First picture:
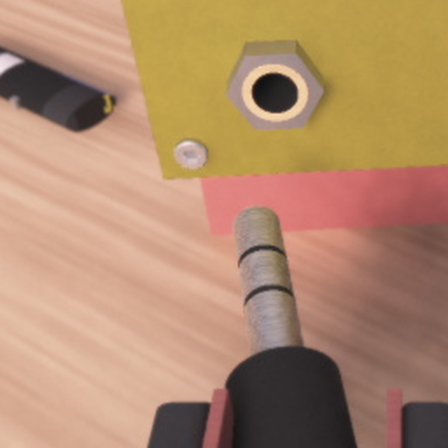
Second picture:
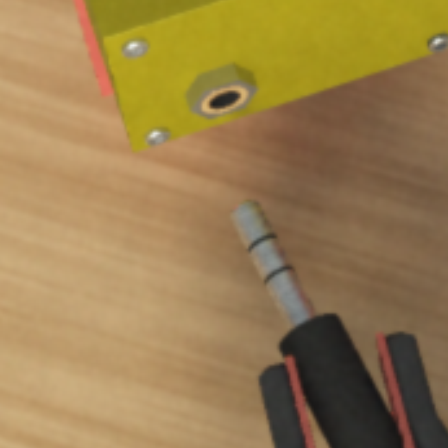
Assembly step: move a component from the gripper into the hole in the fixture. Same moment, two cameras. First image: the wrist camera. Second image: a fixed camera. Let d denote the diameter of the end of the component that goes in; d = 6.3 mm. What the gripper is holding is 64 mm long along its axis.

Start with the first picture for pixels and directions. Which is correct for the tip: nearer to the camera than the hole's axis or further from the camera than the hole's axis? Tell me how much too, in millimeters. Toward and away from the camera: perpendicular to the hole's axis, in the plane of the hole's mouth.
Further, 8 mm

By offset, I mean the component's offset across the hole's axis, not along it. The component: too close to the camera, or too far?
Too far

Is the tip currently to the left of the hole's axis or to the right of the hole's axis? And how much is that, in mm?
Left, 2 mm
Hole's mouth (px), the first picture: (275, 93)
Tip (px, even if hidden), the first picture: (255, 219)
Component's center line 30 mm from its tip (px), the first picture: (283, 385)
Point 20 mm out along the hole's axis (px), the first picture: (272, 174)
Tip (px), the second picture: (242, 206)
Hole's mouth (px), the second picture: (224, 99)
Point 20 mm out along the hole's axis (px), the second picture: (254, 185)
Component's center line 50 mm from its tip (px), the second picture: (355, 421)
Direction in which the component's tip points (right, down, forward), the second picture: [-0.47, -0.74, 0.48]
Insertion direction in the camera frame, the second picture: [-0.35, -0.78, 0.52]
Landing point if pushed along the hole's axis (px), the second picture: (213, 121)
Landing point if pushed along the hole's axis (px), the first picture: (259, 137)

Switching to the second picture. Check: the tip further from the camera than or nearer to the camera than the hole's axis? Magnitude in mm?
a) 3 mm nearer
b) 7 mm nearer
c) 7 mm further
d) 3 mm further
c

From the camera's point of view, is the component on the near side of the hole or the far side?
The far side.
